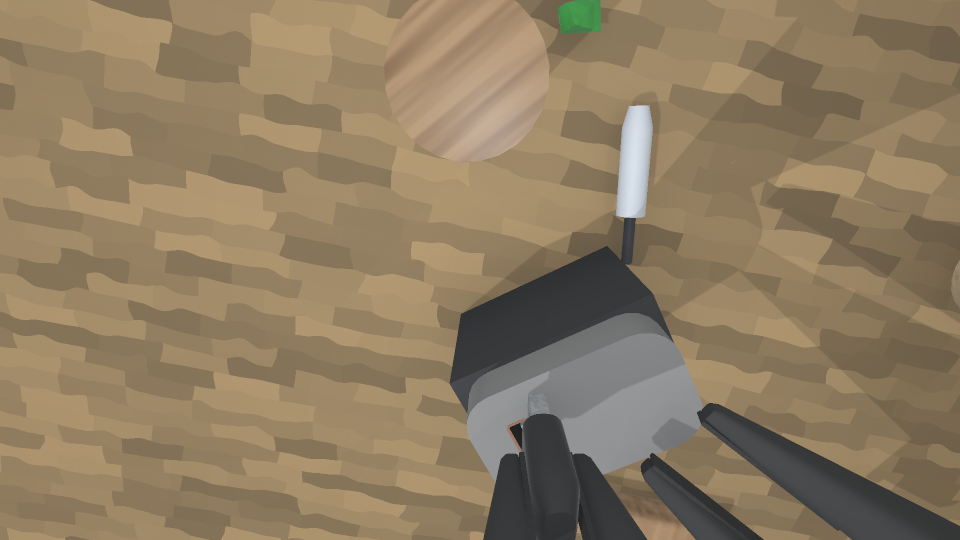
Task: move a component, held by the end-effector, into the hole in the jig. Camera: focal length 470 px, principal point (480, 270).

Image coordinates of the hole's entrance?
(527, 442)
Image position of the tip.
(535, 413)
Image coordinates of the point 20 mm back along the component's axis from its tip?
(546, 465)
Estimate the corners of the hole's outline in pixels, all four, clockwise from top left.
(508, 427), (526, 420), (546, 456), (529, 463)
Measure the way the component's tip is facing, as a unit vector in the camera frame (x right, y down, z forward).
[0.00, -0.29, 0.96]
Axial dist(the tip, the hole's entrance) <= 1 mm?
yes
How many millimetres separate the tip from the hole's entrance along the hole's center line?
0.2 mm
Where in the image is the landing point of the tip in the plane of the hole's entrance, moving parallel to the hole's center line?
(535, 412)
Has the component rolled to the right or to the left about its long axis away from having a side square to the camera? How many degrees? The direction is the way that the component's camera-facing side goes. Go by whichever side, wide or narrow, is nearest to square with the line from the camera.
12° right
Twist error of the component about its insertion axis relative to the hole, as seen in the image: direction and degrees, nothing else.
clockwise 27°
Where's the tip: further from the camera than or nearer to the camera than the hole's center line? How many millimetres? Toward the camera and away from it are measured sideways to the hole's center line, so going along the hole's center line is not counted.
8.7 mm nearer
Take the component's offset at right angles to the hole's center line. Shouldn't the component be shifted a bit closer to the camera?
No
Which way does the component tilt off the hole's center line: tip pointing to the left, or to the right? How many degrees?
1° left
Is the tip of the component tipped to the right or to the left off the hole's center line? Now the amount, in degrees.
1° left
